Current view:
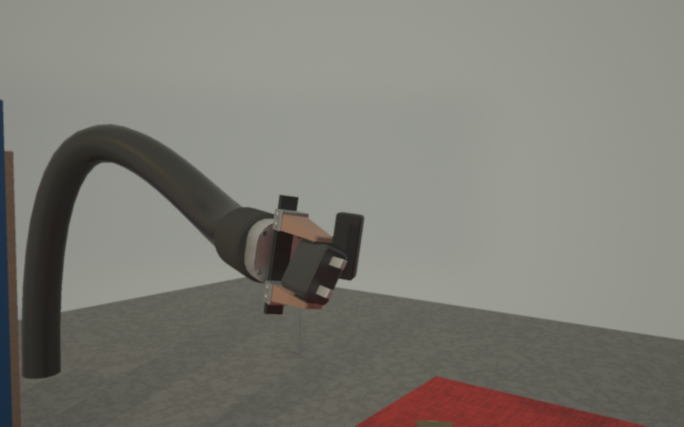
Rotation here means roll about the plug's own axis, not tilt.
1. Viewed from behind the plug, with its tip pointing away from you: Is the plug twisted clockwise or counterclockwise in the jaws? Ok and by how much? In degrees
Counterclockwise, 19°

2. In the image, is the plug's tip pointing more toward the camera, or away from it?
Toward

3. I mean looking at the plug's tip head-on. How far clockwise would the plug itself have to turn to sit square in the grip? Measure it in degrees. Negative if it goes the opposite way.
-19

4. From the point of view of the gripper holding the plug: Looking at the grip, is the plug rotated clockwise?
No

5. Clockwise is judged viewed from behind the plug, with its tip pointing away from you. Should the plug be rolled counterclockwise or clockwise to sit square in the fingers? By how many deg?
Clockwise, 19°
